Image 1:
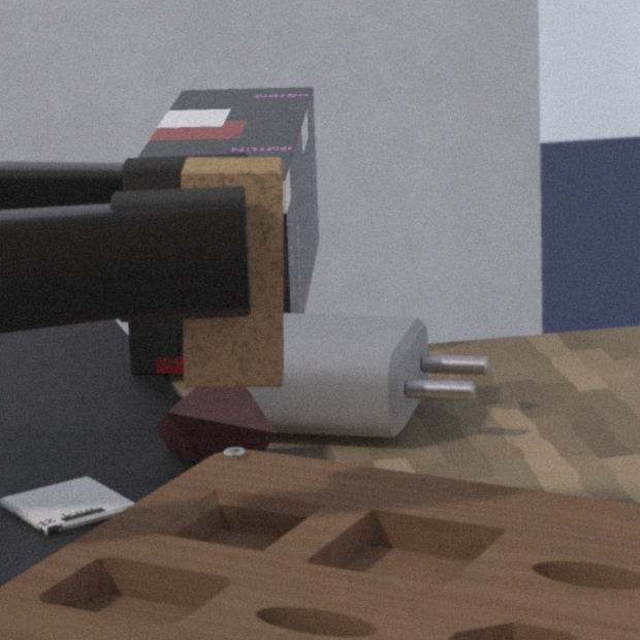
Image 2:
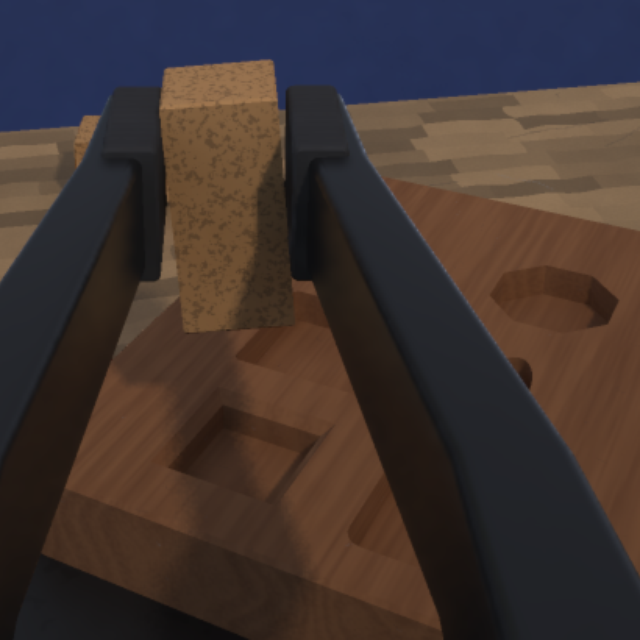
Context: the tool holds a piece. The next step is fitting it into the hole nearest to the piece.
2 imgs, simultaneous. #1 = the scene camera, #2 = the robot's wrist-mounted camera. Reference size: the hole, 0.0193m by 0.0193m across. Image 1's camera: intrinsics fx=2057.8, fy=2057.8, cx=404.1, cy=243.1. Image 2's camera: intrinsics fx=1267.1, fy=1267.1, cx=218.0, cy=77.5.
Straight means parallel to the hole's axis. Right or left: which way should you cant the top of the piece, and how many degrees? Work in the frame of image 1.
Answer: Left, 2 degrees
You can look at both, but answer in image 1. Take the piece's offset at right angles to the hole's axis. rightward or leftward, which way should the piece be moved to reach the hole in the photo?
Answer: leftward
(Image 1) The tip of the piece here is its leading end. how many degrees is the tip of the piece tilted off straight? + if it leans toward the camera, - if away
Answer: +4°
